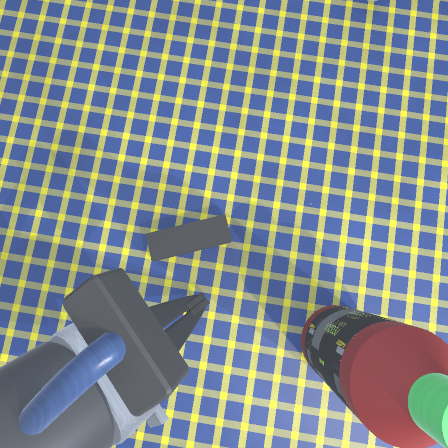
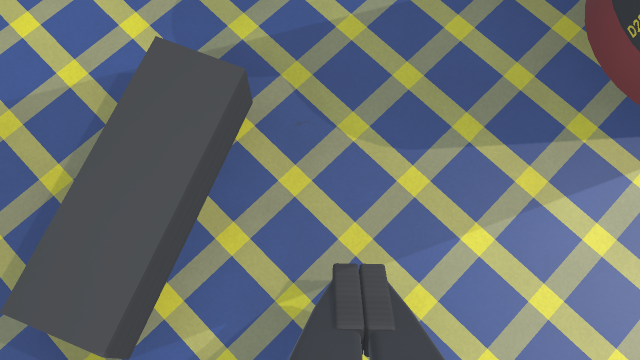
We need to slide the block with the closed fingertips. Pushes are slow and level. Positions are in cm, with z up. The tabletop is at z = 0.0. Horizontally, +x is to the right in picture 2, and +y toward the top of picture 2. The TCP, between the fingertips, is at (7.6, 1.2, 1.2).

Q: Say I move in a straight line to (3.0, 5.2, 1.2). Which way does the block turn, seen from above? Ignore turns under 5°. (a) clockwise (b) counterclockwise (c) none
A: b

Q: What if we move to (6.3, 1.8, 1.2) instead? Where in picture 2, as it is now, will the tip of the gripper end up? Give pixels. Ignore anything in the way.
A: (300, 250)

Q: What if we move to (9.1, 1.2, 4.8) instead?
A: (456, 243)

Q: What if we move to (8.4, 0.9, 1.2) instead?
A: (392, 291)

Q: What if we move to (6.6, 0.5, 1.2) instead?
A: (309, 308)
